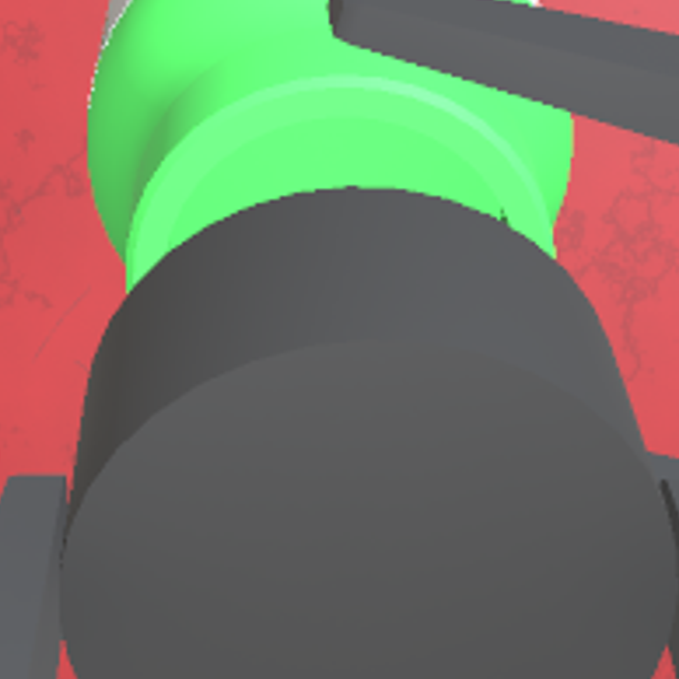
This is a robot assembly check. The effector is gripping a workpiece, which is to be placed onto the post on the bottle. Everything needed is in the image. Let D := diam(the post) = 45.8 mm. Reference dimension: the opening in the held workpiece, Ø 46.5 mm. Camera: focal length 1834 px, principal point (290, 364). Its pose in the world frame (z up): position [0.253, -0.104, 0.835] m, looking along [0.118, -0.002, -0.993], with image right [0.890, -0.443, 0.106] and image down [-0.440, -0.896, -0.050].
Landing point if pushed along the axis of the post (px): (339, 281)
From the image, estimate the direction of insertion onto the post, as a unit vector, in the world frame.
[0.31, 0.46, -0.83]
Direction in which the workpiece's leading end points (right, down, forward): [-0.02, -0.51, 0.86]
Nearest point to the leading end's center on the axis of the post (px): (352, 428)
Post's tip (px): (340, 281)
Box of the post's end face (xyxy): [135, 88, 547, 453]
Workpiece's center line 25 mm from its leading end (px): (367, 595)
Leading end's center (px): (352, 428)
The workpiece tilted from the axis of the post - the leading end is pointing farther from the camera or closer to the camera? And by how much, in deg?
0°
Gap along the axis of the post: 29.0 mm
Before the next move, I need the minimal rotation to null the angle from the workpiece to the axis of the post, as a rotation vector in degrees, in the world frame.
[0, 0, 0]
